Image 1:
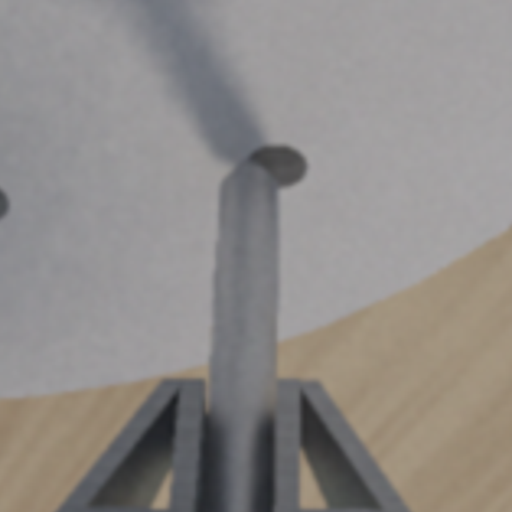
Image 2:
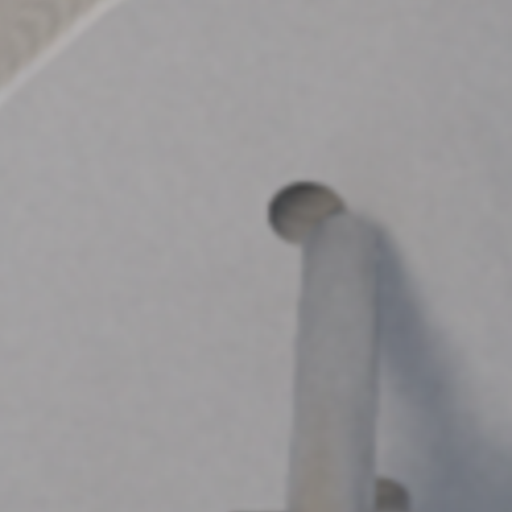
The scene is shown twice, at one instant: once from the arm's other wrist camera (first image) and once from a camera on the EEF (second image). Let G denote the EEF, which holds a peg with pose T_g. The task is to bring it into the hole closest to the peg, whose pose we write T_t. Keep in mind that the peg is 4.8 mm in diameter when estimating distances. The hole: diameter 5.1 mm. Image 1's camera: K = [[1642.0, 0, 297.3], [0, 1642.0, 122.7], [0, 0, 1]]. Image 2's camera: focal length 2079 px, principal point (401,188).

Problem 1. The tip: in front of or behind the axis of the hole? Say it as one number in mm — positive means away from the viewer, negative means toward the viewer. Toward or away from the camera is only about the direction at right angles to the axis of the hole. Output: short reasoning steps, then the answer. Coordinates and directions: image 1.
Image 1: tip at (250,167), hole at (276,166)
Image 2: tip at (341,218), hole at (307,214)
Let g be the gap along the axis, d the offset away from image 1's camera, and s the offset to the right in image 1
s ≈ -2.1 mm
In image 1 it looks 0.1 mm out along the axis: 0.71 g + 0.71 d + 0.01 s = 0.1
In image 2 it looks 0.1 mm out along the axis: 0.57 g - 0.82 d + 0.04 s = 0.1
Solving: g = 0.2 mm, d = -0.1 mm
=> -0.1
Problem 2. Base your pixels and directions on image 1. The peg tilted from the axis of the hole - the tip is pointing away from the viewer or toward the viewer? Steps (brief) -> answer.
Tip at (250,167)
30 mm back along its center line: (239,458)
If it were straight, that would be at (241,480)
The difference has a component of 20.6 px toward the viewer
At about 8.67 px/mm, that's 20.6 / 8.67 = 2.4 mm
Its back end leans asin(2.4 / 30) = 5° that way, so its tip points away from the viewer
=> away
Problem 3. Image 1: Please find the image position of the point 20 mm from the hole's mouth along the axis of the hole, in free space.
(274,362)
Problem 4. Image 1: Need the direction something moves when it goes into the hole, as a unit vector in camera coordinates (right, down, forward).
[0.00, -0.69, 0.73]
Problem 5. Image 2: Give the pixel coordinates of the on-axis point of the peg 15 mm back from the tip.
(335,384)
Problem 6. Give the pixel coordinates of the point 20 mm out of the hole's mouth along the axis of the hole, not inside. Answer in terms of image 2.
(293,421)
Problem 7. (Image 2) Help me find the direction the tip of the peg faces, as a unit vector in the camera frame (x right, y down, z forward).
[0.00, -0.63, 0.78]
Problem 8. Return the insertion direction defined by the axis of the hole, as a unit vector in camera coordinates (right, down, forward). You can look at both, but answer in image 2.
[0.00, -0.56, 0.83]
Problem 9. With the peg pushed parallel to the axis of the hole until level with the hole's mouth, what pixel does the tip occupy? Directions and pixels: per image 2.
(341,216)
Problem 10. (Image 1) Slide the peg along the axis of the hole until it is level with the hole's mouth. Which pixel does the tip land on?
(250,165)
